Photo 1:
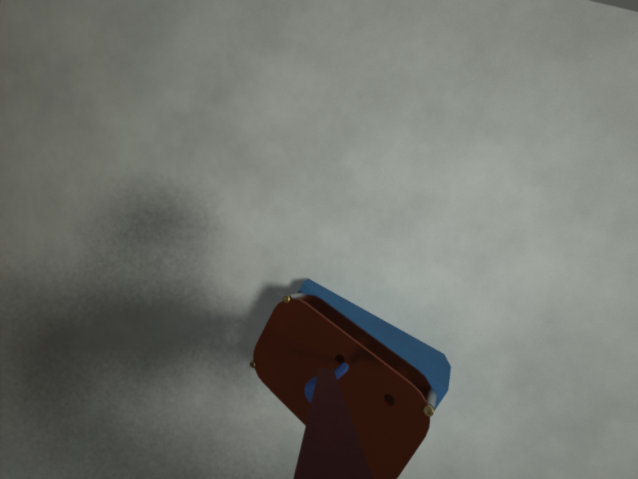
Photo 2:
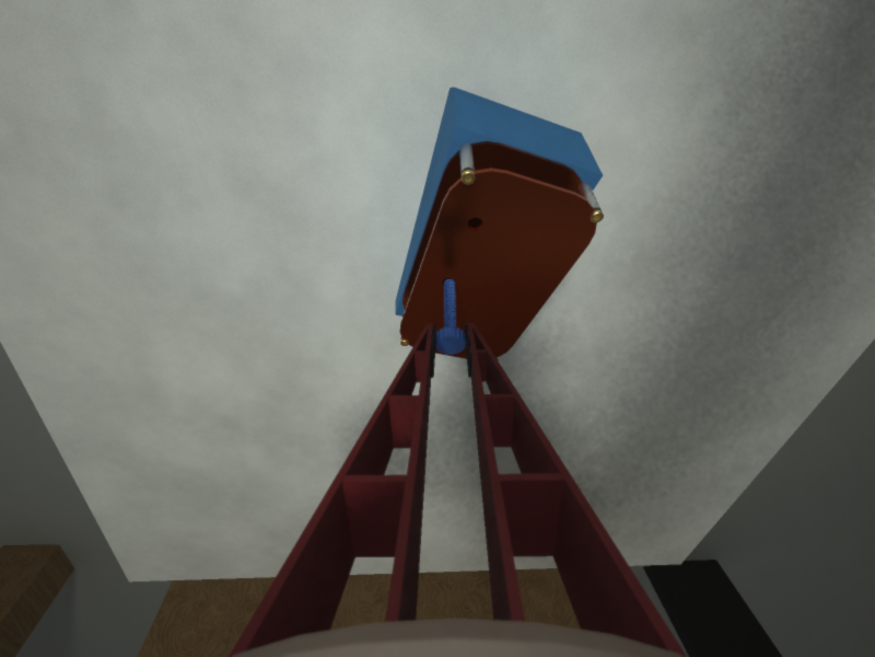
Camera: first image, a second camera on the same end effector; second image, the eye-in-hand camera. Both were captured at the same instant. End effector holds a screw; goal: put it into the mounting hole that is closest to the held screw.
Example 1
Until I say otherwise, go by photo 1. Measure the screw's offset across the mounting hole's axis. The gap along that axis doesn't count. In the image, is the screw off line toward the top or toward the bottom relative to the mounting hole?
Toward the bottom
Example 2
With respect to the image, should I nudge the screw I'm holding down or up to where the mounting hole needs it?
up
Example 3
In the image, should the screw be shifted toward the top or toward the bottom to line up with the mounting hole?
Toward the top
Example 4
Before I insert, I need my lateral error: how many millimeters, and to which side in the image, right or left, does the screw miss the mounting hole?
5.7 mm, right
